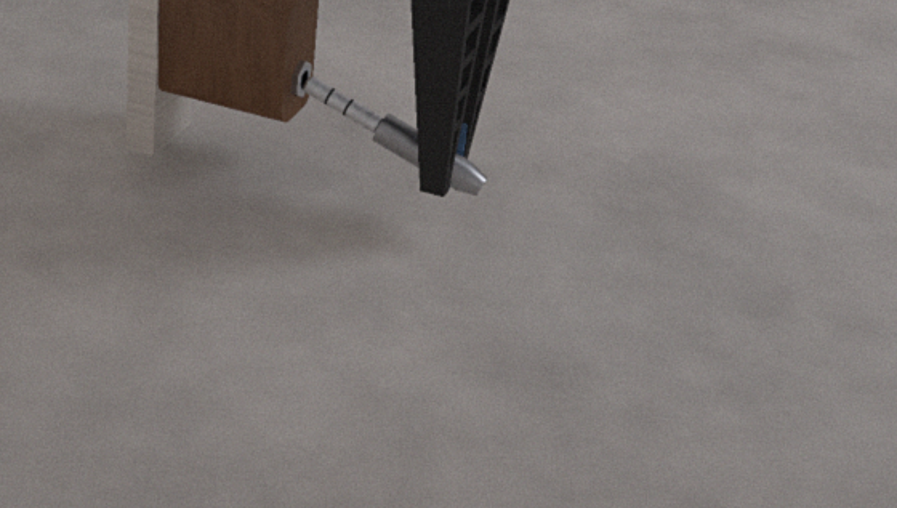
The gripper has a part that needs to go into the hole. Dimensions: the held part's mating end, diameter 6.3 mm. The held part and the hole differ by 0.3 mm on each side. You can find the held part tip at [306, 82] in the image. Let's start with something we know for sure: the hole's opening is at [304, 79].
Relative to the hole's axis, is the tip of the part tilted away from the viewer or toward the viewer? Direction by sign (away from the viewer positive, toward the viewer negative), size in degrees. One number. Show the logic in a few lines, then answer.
If it were straight, the part would be seen about 71° from end-on
It's seen about 80° from end-on
Its back end leans 80 - 71 = 9° away from the viewer, so its tip points toward the viewer
=> -9
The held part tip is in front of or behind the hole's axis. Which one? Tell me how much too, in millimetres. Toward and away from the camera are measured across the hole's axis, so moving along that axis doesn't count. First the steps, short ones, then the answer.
Tip at [306, 82], hole at [304, 79]
Gap along the axis ≈ 7.5 mm
Pushed straight in, it lands at [286, 77]
Its miss has a component of 17.4 px toward the viewer
Scale that way ≈ 0.95 px/mm
Offset = 17.4 / 0.95 = 18.3 mm
=> In front, 18.3 mm
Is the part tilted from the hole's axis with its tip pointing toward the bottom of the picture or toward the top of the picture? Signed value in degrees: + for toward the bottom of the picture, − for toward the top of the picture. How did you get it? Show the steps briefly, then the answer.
Tip at [306, 82]
50 mm back along its center line: [430, 156]
If it were straight, that would be at [443, 116]
The difference has a component of 42.4 px toward the bottom of the picture
At about 2.95 px/mm, that's 42.4 / 2.95 = 14.4 mm
Its back end leans asin(14.4 / 50) = 17° that way, so its tip points toward the top of the picture
=> -17
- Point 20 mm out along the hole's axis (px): [355, 92]
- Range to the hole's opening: 56.3 cm
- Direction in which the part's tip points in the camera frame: [-0.84, -0.51, 0.16]
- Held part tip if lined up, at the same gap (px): [323, 84]
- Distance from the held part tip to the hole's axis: 18.4 mm
